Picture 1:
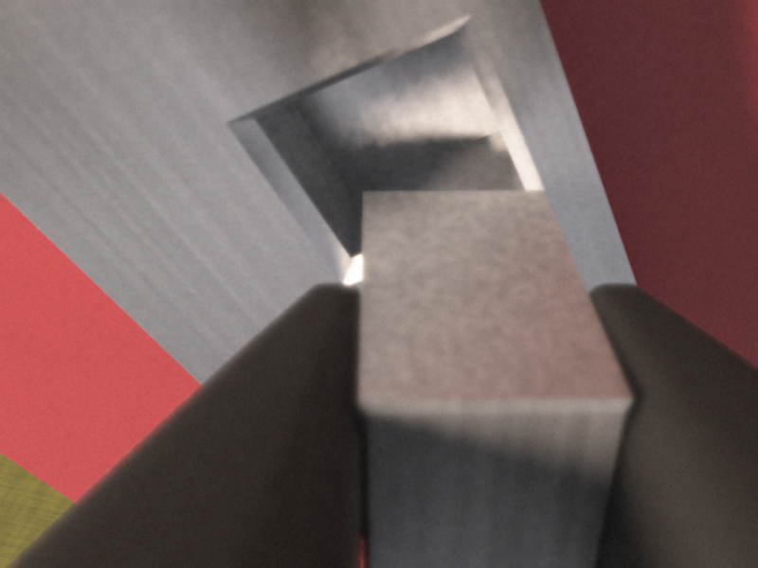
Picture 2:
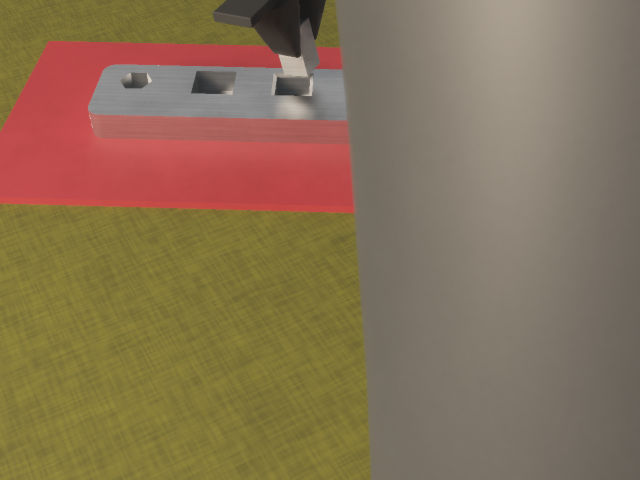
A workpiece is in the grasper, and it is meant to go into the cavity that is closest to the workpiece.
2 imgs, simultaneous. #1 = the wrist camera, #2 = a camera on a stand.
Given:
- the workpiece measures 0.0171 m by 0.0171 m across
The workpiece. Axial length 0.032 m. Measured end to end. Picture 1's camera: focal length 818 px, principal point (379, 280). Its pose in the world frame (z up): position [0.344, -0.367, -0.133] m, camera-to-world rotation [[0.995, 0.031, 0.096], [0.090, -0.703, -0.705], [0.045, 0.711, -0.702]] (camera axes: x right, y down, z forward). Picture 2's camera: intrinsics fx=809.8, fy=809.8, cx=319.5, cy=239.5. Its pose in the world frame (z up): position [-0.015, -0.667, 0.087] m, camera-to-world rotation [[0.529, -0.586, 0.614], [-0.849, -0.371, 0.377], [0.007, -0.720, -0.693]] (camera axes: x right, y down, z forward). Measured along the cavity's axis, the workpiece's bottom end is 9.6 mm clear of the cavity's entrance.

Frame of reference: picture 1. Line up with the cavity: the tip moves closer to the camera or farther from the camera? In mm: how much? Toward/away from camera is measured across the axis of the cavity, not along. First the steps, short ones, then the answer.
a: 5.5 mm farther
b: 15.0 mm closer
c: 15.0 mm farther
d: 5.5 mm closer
Picture 1: tip at (449, 265), cavity at (398, 169)
Picture 2: tip at (302, 69), cavity at (292, 84)
Let g be the gap along the axis, d the offset away from picture 1's camera, and s the offset to the right in picture 1
s ≈ 3.9 mm
In picture 1 it looks 10.1 mm out along the axis: 0.61 g + 0.79 d - 0.03 s = 10.1
In picture 2 it looks 9.0 mm out along the axis: 0.84 g - 0.2 d + 0.51 s = 9.0
Solving: g = 9.7 mm, d = 5.5 mm
=> d
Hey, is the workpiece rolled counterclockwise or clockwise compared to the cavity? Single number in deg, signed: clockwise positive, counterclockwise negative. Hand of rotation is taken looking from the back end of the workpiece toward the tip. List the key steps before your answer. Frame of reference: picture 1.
Across its tip, its midline runs from (370, 266) to (528, 265)
Matched to the cavity, that would run from (377, 294) to (524, 235)
So it's rolled about 25° clockwise
=> 25
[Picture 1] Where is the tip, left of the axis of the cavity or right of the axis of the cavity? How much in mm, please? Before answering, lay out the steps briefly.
Tip at (449, 265), cavity at (398, 169)
Gap along the axis ≈ 9.6 mm
Pushed straight in, it lands at (440, 204)
Its miss has a component of 36.8 px right
Scale that way ≈ 9.38 px/mm
Offset = 36.8 / 9.38 = 3.9 mm
=> Right, 3.9 mm
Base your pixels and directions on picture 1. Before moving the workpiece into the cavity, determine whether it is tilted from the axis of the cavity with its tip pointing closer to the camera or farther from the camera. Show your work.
Tip at (449, 265)
30 mm back along its center line: (484, 483)
If it were straight, that would be at (491, 544)
The difference has a component of 49.6 px closer to the camera
At about 6.78 px/mm, that's 49.6 / 6.78 = 7.3 mm
Its back end leans asin(7.3 / 30) = 14° that way, so its tip points farther from the camera
=> Farther
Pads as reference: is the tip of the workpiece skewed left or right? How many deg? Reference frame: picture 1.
0°
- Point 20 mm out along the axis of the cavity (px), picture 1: (412, 309)
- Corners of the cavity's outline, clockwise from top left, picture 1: (253, 130), (459, 41), (530, 204), (351, 270)
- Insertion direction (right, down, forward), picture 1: [-0.05, -0.71, 0.70]
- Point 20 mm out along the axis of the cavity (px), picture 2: (292, 56)
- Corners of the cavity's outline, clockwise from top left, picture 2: (276, 74), (310, 75), (308, 94), (274, 93)
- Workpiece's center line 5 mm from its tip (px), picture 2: (300, 62)
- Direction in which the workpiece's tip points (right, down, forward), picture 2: [0.22, 0.75, 0.62]
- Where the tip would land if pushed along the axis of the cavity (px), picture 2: (302, 82)
